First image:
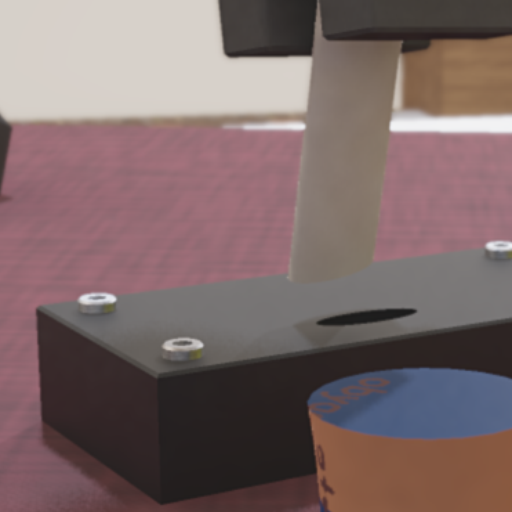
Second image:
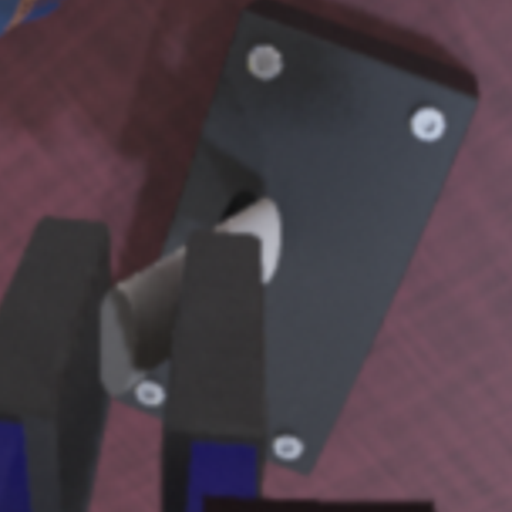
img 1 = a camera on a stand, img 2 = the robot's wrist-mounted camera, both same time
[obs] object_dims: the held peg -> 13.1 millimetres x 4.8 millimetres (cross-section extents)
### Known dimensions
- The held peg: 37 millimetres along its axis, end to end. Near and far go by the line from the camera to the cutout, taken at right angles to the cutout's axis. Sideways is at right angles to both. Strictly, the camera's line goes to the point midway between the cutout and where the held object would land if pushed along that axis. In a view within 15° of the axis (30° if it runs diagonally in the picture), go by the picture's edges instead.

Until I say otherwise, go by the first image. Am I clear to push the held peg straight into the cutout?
Not yet. Swing the held peg's back end 6.6° left and 13.0° farther from the camera, pivoting on its tip. Roll it 13.8° clockwise, as seen from its back end. Shift the held peg 4.2 mm right and 2.8 mm closer to the camera. Then push it straight in.
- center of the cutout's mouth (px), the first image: [367, 316]
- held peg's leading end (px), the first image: [331, 268]
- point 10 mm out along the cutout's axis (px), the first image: [367, 234]
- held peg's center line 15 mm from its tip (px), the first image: [345, 152]
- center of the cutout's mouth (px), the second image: [235, 230]
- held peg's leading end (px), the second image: [262, 243]
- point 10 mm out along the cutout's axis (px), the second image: [219, 258]
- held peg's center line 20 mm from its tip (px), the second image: [194, 290]
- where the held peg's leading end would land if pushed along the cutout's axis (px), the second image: [269, 228]
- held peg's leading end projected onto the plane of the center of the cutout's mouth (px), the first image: [331, 311]
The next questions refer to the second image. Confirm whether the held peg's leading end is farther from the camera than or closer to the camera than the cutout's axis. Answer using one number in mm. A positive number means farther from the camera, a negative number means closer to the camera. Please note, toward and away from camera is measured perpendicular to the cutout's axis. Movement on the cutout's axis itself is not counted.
-2.7
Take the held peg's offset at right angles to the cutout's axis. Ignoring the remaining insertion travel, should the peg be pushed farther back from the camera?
Yes.
